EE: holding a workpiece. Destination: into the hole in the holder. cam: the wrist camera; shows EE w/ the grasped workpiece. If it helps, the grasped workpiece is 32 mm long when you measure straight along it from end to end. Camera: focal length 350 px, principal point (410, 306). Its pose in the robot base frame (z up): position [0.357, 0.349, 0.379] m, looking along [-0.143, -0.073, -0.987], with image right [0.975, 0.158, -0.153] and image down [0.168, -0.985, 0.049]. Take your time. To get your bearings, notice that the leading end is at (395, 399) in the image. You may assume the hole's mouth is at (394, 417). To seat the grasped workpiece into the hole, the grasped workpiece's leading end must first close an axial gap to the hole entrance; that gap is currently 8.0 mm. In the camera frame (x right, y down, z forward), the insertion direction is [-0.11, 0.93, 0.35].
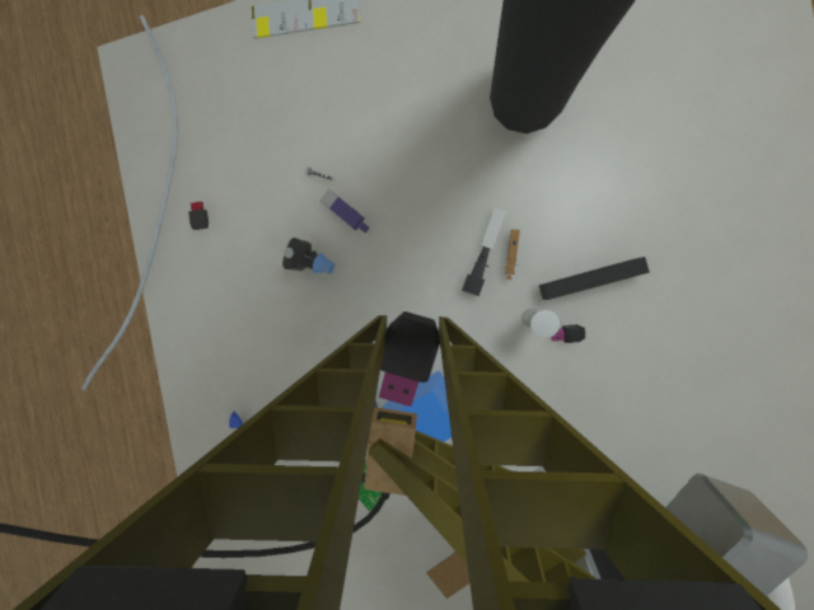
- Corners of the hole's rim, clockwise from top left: (378, 410), (412, 415), (411, 424), (375, 419)
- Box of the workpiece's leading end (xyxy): [378, 390, 412, 407]
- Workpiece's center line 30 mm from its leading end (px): (416, 324)
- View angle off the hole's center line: 52°
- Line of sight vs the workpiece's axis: 55°
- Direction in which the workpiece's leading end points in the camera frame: [-0.24, 0.90, 0.35]
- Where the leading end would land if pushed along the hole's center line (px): (393, 417)
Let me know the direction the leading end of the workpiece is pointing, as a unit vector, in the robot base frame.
[-0.14, -0.95, -0.26]
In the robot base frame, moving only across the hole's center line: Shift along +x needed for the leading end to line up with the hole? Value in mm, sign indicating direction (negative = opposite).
0.3
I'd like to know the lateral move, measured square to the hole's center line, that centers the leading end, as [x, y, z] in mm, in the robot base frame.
[0.3, 0.0, 0.0]
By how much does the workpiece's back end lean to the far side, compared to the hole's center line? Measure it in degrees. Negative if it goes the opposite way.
-1
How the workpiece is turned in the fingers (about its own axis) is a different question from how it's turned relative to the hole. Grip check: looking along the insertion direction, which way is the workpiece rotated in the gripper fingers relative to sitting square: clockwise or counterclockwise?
Clockwise
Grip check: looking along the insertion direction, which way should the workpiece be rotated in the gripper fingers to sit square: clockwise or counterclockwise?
Counterclockwise
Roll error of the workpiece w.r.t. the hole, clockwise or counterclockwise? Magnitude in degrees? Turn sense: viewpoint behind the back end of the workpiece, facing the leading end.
Clockwise, 3°
